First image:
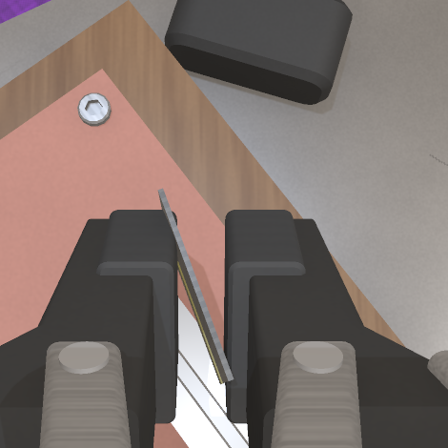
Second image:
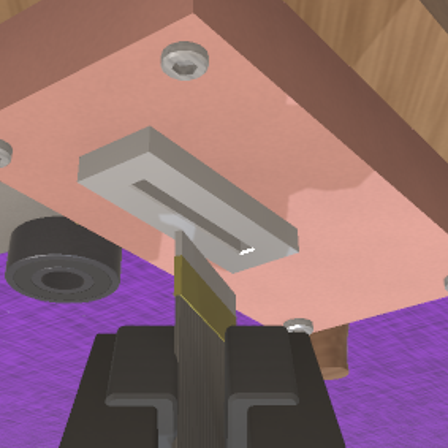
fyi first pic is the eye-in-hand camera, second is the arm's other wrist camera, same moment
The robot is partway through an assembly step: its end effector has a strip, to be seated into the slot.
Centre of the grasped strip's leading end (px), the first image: (196, 309)
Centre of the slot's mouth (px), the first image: (207, 403)
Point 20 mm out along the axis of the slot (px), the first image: (208, 405)
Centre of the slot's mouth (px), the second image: (195, 219)
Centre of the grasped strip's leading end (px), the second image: (207, 264)
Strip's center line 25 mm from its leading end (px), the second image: (207, 430)
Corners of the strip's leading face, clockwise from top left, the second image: (175, 231), (182, 229), (235, 294), (229, 295)
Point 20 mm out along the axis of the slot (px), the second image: (194, 357)
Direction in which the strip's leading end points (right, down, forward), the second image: [-0.01, -0.79, 0.61]
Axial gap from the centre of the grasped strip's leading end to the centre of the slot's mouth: 0.1 mm
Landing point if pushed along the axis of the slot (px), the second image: (207, 264)
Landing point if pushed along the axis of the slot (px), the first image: (196, 309)
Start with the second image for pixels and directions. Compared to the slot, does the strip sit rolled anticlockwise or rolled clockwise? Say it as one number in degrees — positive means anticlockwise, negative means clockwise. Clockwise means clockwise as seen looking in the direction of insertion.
-17
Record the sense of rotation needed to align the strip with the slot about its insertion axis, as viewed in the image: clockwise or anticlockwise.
anticlockwise
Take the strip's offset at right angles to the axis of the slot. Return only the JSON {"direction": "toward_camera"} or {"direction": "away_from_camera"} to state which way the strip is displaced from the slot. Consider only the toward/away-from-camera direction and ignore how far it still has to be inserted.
{"direction": "away_from_camera"}
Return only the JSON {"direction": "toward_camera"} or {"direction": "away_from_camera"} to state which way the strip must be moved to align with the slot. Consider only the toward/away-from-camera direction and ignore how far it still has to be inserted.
{"direction": "toward_camera"}
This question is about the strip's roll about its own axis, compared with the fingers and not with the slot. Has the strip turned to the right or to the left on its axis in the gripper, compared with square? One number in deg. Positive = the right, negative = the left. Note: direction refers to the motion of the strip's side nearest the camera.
-20
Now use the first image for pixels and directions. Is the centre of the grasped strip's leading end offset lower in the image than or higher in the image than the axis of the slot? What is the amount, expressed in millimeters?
Higher, 14.6 mm
